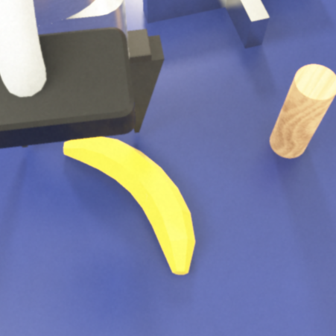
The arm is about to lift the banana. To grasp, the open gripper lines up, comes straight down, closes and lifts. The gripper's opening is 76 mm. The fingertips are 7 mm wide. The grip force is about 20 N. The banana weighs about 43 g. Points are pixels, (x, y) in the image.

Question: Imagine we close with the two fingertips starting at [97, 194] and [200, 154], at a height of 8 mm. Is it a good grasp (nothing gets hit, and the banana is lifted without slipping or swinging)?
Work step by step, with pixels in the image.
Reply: Way in: clear.
The fingers overlap it by 15 mm from their tips.
Width at the pads: 30 mm
Once gripped, the pads press on it about 10° from head-on.
Weight: about 43 g
Center of mass: [139, 185], 8 mm horizontally from the middle of where it's gripped
The pads can hold that.
Answer: Yes.
